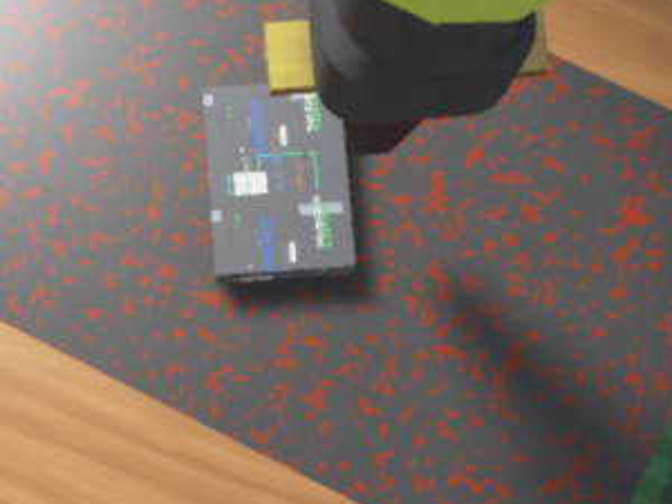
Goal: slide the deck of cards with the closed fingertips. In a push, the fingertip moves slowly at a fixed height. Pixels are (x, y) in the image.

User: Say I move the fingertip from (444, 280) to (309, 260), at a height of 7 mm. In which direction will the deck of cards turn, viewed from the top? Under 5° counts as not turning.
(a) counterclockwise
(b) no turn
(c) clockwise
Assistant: c
